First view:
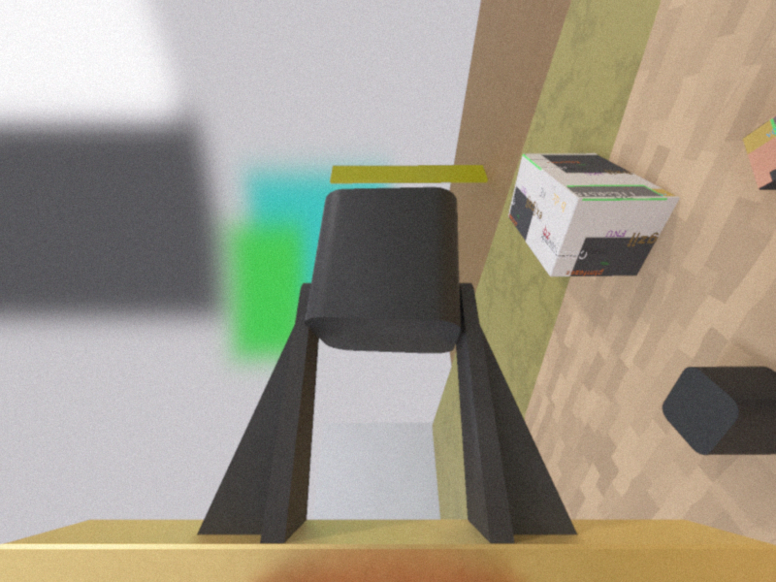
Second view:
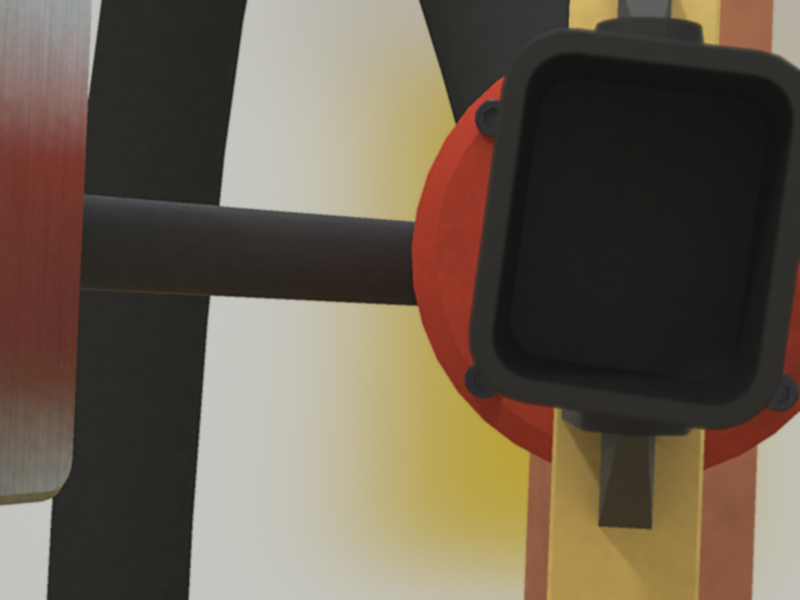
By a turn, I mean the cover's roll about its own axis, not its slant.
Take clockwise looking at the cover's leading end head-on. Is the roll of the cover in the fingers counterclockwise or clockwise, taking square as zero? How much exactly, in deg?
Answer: 6° clockwise
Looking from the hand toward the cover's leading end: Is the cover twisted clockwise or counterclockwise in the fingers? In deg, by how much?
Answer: 6° counterclockwise
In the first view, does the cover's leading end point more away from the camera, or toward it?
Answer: Away
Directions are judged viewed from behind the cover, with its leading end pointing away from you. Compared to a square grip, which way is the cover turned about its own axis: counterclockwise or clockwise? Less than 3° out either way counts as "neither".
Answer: Counterclockwise
